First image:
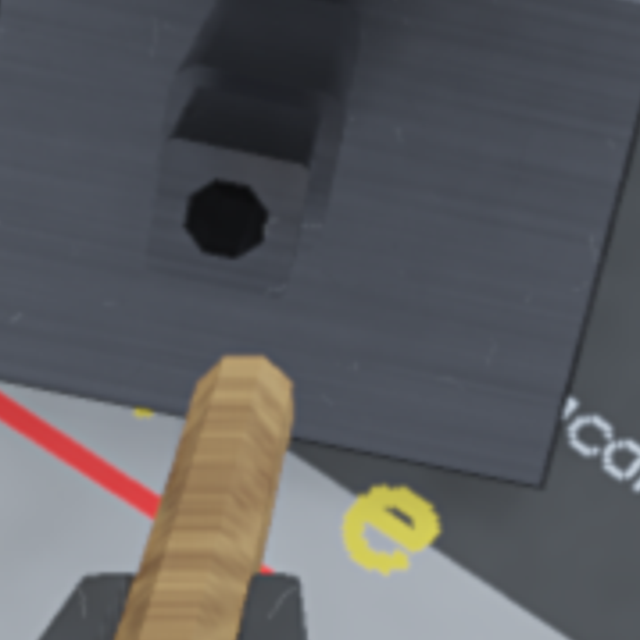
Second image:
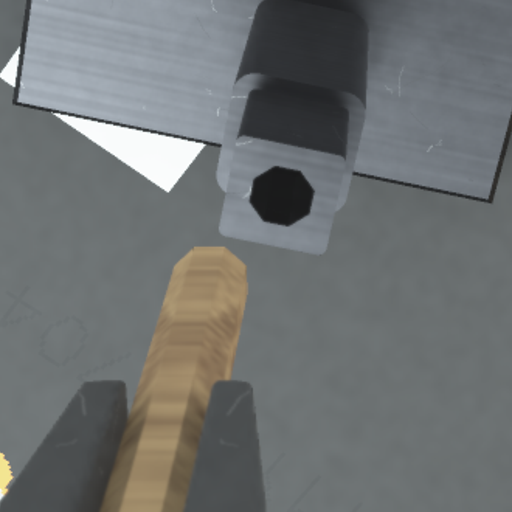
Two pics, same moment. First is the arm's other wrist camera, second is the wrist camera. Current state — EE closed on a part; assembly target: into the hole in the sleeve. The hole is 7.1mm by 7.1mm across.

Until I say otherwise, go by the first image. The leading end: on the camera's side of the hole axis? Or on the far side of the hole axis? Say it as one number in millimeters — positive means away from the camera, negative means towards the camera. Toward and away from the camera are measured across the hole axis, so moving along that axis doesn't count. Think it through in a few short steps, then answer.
The first image: leading end at (246, 398), hole at (226, 219)
The second image: leading end at (211, 277), hole at (281, 196)
Let g be the gap along the axis, d the offset away from the first image's camera, and s the offset to the right in the first image
s ≈ 5.7 mm
In the first image it looks 11.9 mm out along the axis: 0.35 g + 0.94 d - 0.04 s = 11.9
In the second image it looks 8.8 mm out along the axis: 0.39 g - 0.91 d - 0.13 s = 8.8
Solving: g = 29.2 mm, d = 2.0 mm
Final answer: +2.0

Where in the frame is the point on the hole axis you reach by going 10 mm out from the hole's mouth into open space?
(211, 259)

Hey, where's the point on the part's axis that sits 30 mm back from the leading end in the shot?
(191, 605)

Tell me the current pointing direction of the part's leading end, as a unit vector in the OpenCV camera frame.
[0.00, -0.38, 0.93]

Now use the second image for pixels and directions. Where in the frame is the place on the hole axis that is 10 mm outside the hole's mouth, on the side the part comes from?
(275, 231)

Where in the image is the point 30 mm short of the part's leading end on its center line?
(170, 445)

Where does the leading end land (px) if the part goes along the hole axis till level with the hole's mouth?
(239, 165)

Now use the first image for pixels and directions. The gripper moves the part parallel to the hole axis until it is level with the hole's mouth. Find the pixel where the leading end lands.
(282, 260)
